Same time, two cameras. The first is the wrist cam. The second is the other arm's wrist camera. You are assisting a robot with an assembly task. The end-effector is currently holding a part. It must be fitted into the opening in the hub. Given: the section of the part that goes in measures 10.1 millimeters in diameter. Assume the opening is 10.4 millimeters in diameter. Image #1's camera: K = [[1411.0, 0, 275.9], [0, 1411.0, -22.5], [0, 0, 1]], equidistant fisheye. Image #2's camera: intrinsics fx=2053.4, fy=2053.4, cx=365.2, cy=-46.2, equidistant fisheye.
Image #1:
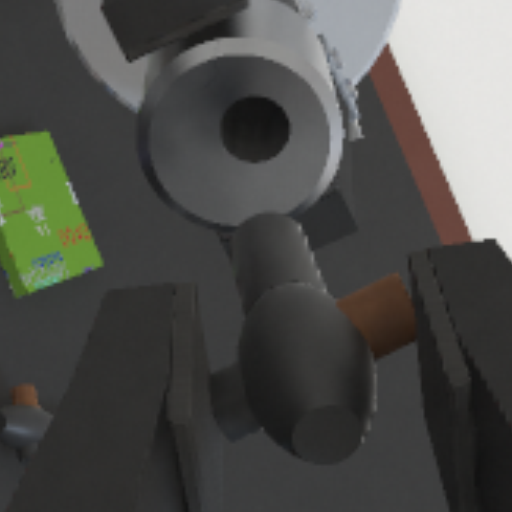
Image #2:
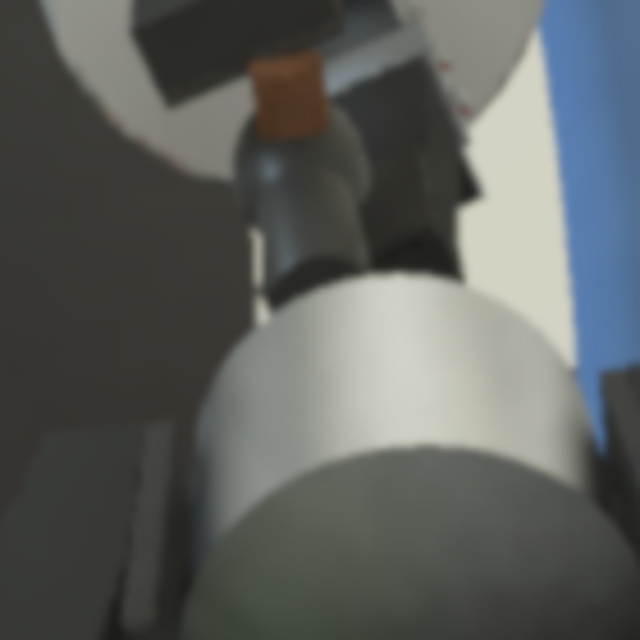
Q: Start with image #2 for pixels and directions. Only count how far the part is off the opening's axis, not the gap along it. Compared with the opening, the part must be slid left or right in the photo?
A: Right
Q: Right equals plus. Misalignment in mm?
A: -6 mm
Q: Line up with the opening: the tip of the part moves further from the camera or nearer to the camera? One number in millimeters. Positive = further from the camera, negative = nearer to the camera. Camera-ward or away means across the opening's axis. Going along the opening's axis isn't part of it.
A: -2
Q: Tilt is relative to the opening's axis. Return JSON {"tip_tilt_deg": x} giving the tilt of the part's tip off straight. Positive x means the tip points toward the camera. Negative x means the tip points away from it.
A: {"tip_tilt_deg": -5}
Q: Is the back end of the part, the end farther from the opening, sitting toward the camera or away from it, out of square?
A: Toward the camera
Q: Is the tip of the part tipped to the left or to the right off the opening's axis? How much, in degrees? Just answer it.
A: Right, 3°
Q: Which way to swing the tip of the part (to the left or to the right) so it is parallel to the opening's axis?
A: Left
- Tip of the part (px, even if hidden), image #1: (267,246)
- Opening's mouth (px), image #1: (255,129)
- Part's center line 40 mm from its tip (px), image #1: (316,401)
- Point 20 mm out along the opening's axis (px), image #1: (258,177)
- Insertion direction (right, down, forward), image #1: [-0.04, -0.21, 0.98]
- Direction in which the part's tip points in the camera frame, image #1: [-0.13, -0.22, 0.97]
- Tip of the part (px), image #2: (322,302)
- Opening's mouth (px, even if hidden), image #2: (398,415)
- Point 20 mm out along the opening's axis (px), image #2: (385,319)
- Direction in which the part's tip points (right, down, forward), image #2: [0.09, 0.28, -0.96]
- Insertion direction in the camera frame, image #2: [0.04, 0.20, -0.98]
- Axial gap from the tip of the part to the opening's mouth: 30 mm
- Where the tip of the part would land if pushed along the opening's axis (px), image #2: (329,442)
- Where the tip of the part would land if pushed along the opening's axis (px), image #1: (260,166)
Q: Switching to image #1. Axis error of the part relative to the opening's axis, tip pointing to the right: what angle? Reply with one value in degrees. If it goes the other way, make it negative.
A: -5
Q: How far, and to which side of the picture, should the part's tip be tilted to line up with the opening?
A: 5° to the right
